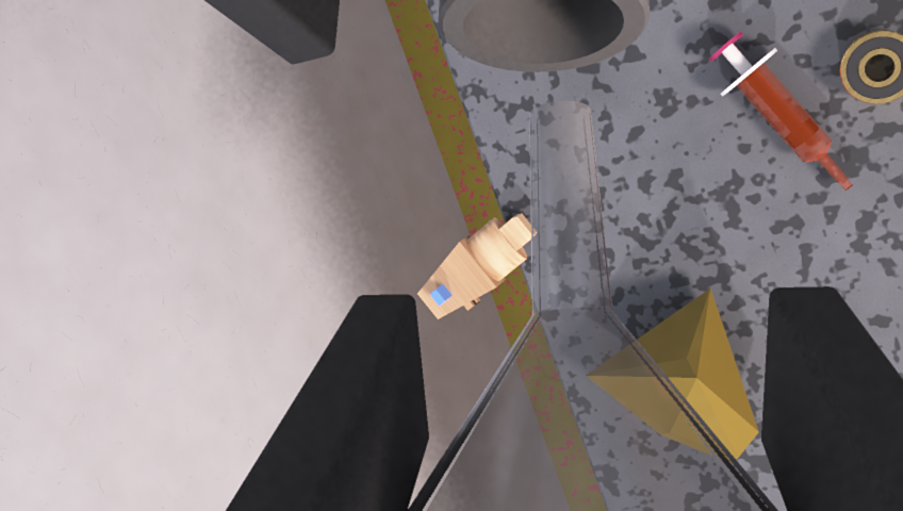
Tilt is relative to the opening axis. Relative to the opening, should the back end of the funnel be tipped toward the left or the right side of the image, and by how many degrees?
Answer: Toward the left side, 2 degrees
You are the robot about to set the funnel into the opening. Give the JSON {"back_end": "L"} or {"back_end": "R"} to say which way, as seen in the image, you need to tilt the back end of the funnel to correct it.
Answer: {"back_end": "L"}
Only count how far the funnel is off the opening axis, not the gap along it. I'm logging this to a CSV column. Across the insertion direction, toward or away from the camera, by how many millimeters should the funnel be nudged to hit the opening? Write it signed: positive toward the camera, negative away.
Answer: 20
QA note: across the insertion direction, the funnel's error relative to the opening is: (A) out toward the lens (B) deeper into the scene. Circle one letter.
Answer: B
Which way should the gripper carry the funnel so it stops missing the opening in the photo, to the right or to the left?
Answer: It should carry it to the left.
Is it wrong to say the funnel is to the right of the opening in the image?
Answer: No
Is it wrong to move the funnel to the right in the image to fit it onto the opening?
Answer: Yes
